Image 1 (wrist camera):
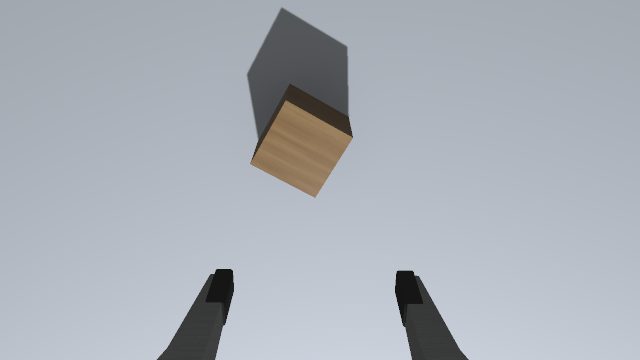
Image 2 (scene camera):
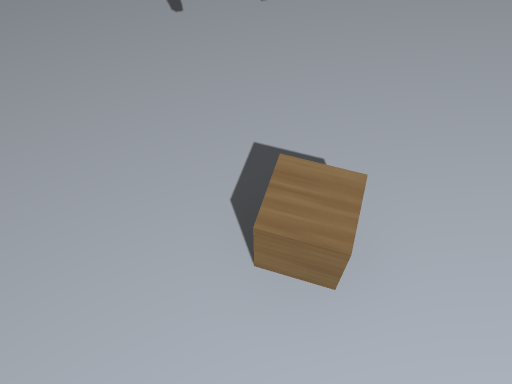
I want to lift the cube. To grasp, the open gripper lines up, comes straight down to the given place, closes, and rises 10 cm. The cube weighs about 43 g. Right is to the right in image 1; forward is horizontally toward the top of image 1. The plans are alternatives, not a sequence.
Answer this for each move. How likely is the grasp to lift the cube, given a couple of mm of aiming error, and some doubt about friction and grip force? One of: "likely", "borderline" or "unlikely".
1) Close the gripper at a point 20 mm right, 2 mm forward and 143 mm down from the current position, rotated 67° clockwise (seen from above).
unlikely
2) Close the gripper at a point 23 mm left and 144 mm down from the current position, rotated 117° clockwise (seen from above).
borderline
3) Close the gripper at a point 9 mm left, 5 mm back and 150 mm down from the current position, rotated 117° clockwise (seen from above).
likely
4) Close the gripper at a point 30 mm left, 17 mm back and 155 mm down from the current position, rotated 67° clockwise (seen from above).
unlikely
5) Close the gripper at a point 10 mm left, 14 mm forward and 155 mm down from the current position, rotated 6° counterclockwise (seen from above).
unlikely
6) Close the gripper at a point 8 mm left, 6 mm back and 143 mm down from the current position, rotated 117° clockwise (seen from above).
likely
